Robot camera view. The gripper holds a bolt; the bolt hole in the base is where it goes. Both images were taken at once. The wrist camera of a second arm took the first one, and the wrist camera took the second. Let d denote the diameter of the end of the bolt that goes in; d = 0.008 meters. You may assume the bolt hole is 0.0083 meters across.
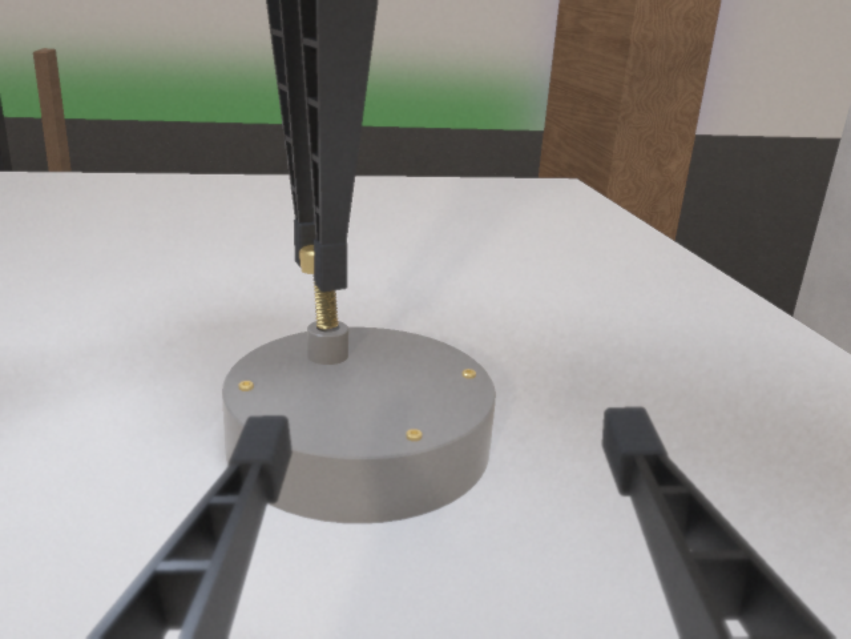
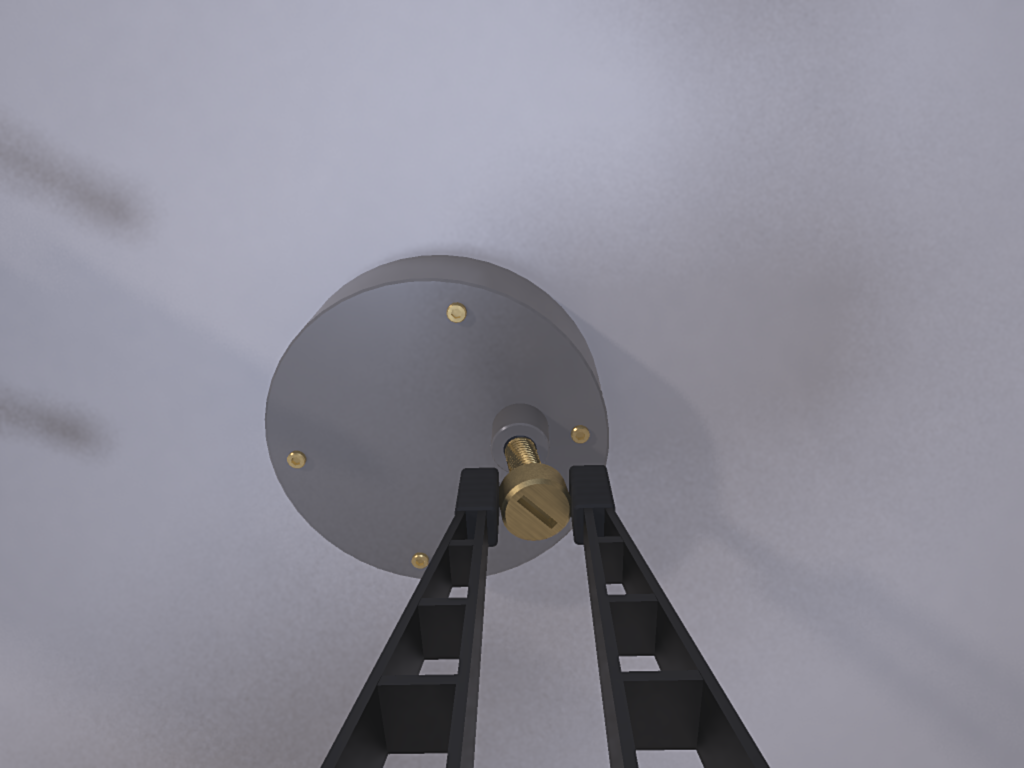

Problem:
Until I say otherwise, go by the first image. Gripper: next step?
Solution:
Swing the bolt's tail end 5° to the right and 7° toward the viewer, pivoting on its tip. Then push it straight in.
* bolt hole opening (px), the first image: (328, 327)
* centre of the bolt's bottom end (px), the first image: (327, 325)
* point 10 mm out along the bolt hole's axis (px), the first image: (328, 301)
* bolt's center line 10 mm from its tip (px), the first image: (325, 298)
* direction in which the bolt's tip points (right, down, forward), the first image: [0.04, 0.95, 0.30]
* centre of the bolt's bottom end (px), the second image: (520, 450)
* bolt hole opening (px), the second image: (520, 449)
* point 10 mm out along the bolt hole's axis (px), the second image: (519, 471)
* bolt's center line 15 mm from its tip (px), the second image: (528, 481)
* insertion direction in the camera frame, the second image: [0.01, -0.41, 0.91]
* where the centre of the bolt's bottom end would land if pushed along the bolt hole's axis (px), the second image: (520, 449)
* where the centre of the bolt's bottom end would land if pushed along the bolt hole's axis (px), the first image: (327, 327)
